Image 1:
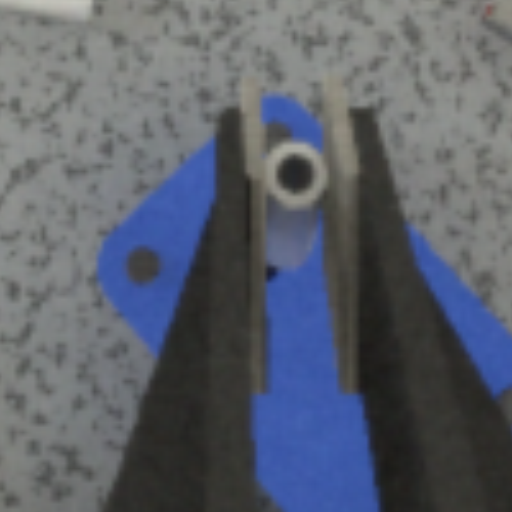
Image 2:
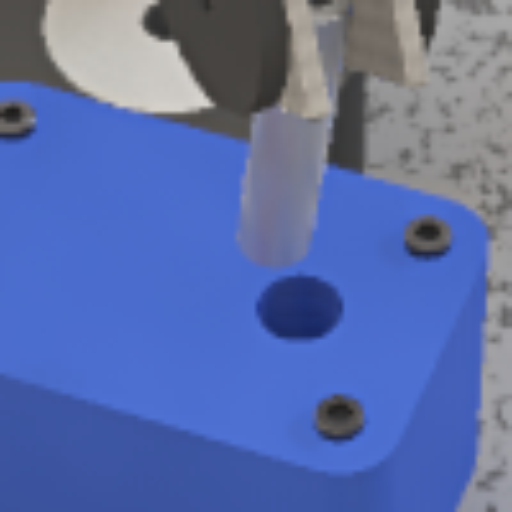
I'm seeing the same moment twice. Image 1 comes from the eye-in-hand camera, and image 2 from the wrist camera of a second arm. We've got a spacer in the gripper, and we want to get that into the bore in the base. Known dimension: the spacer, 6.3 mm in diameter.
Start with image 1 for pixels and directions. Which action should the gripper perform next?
Swing the spacer's rear end 4° right and 9° down in the image, pivoting on its tip. Shift the spacer 3 mm left and 1 mm down in the image. Then push it straight in.
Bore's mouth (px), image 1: (255, 250)
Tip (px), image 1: (285, 240)
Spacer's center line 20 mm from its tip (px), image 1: (291, 201)
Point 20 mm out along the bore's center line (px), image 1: (269, 243)
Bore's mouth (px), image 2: (299, 308)
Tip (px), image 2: (273, 237)
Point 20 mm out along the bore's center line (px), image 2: (295, 149)
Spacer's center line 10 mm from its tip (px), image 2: (285, 165)
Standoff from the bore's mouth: 11 mm
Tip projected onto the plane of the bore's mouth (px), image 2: (277, 323)
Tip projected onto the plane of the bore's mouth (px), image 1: (276, 244)
